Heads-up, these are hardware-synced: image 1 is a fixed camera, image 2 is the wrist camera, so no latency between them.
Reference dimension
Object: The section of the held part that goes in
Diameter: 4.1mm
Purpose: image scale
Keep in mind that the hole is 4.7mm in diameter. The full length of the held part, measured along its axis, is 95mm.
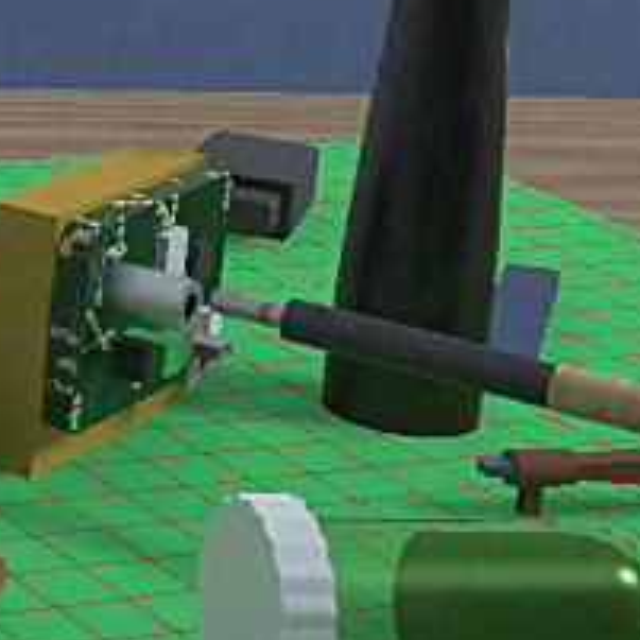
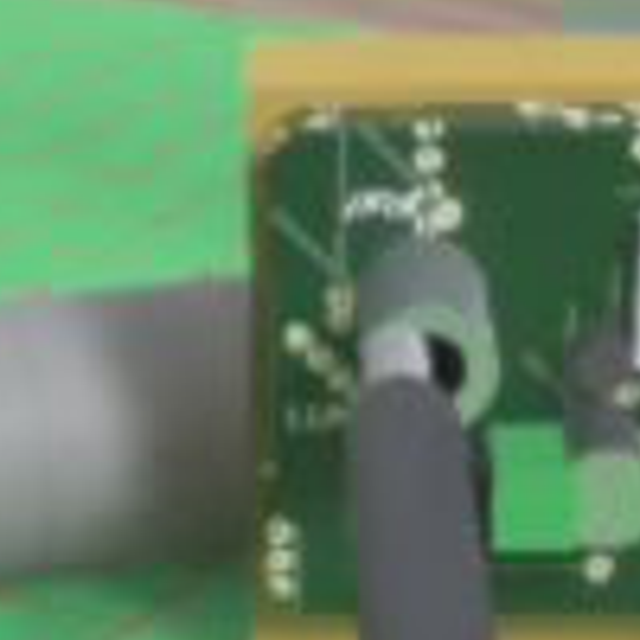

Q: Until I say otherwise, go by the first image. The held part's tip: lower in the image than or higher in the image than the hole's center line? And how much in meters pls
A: Higher, 0.0021 m
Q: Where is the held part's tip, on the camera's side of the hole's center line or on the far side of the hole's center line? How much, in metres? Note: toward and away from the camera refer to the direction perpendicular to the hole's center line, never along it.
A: Camera's side, 0.0034 m
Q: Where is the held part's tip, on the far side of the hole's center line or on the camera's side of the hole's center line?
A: Camera's side
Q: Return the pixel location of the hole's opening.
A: x=190, y=306
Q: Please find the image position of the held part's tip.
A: x=215, y=300
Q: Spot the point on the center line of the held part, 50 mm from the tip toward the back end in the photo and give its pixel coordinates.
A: x=519, y=378
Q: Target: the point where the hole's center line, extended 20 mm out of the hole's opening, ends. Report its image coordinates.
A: x=306, y=336
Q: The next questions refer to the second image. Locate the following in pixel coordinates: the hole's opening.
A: x=430, y=370
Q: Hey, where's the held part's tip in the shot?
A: x=393, y=355
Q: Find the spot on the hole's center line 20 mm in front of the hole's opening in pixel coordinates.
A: x=447, y=493
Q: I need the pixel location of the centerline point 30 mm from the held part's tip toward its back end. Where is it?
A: x=416, y=553
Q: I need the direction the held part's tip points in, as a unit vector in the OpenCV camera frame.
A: [0.00, -0.54, 0.84]
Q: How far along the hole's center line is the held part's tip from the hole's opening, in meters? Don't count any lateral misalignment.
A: 0.0052 m
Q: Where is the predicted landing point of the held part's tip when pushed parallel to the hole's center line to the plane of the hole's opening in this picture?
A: x=390, y=326
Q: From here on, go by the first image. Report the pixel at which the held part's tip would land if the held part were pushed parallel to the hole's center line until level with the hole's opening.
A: x=185, y=292
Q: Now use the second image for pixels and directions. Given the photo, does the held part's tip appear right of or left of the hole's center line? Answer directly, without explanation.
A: Left
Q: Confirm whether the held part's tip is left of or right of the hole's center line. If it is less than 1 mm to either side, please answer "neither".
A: Left
